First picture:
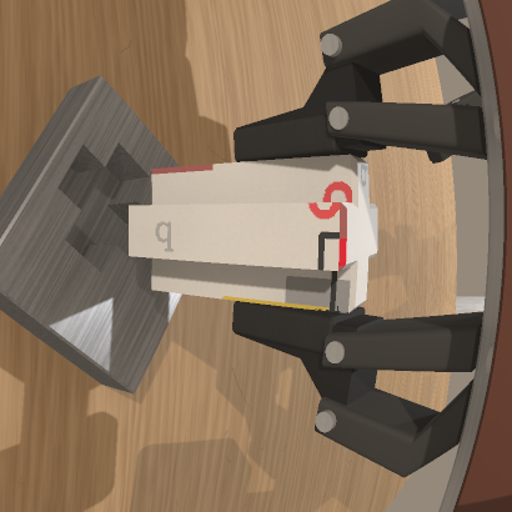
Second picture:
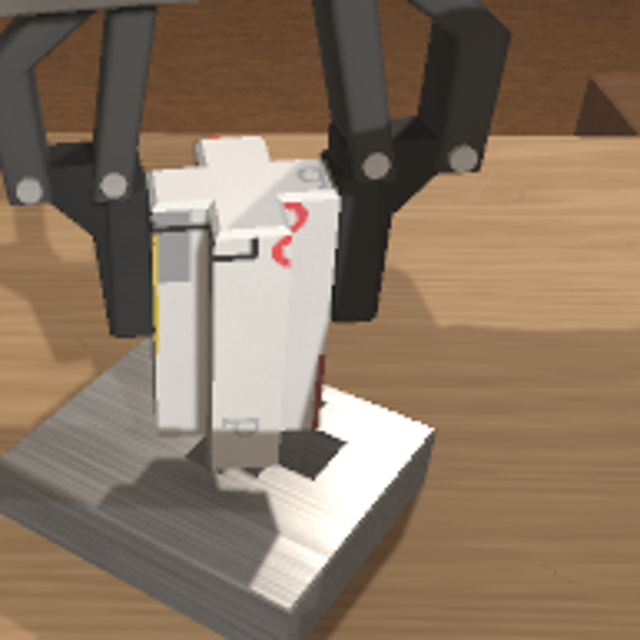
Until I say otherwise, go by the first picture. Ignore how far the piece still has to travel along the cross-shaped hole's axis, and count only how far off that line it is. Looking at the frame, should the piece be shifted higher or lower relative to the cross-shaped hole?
Higher
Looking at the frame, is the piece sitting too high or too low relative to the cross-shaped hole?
Too low
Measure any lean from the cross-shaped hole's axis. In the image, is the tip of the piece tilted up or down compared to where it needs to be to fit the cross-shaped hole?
up
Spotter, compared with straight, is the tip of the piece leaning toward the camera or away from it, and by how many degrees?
Toward the camera, 4°
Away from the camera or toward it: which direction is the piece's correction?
Toward the camera.
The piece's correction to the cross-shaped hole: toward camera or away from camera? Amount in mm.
Toward camera, 9.1 mm.
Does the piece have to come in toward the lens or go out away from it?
in
